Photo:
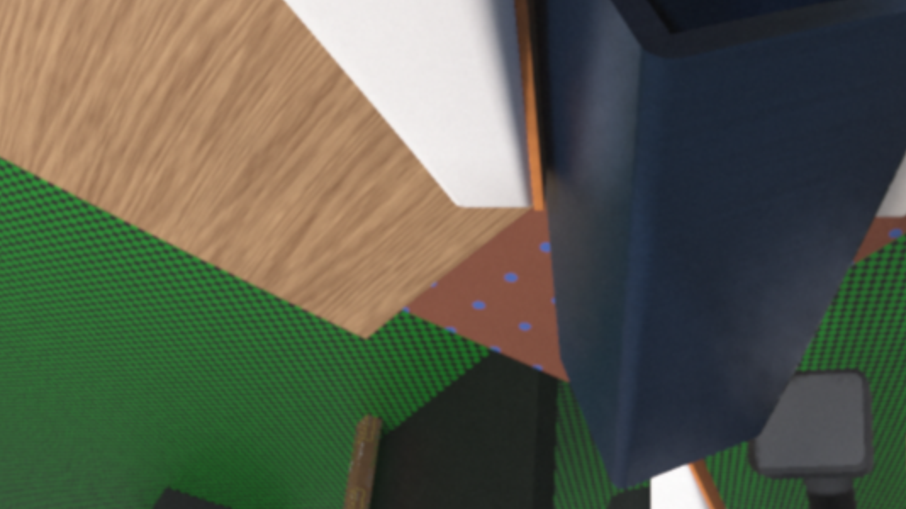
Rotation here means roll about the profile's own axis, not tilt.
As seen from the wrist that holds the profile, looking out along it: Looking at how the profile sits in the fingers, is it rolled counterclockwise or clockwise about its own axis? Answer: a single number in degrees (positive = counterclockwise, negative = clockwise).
22
